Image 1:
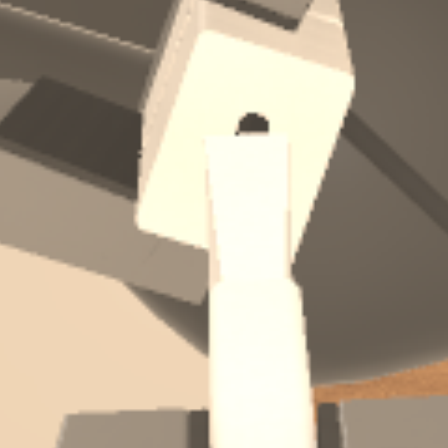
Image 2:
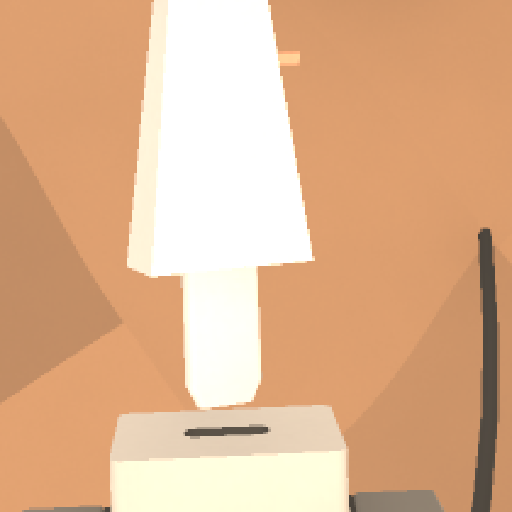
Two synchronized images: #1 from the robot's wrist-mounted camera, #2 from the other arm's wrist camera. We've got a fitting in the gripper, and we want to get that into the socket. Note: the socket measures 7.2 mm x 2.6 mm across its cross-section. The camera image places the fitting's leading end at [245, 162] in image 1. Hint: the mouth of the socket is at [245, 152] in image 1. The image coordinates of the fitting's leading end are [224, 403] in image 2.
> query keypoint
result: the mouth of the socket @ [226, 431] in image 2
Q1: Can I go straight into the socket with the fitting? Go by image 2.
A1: Not yet. Roll the fitting 20 degrees clockwise, as seen from its rear end. Then slide it straight in.
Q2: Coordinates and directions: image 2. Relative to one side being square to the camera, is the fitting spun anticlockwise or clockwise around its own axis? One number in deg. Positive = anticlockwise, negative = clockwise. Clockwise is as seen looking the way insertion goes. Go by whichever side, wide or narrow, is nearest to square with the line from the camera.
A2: 21
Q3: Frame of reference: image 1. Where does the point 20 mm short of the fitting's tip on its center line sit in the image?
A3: [251, 269]
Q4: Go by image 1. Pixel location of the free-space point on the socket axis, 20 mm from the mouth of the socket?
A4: [250, 256]
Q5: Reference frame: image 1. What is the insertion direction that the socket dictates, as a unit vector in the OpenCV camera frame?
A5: [-0.05, -0.19, 0.98]
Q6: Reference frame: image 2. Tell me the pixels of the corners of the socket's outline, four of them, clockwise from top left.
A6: [183, 429], [268, 425], [270, 433], [183, 437]
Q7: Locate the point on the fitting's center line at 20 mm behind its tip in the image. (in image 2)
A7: [216, 161]
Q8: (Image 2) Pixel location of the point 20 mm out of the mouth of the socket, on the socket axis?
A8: [217, 189]
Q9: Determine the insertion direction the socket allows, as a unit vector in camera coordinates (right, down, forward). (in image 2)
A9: [0.04, 1.00, -0.05]
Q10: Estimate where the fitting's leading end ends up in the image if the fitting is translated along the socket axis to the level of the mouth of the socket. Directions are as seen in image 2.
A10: [225, 431]
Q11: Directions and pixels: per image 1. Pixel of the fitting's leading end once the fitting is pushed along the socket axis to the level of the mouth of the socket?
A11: [245, 151]
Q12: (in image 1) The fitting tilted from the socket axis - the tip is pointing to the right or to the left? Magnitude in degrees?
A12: 0 degrees
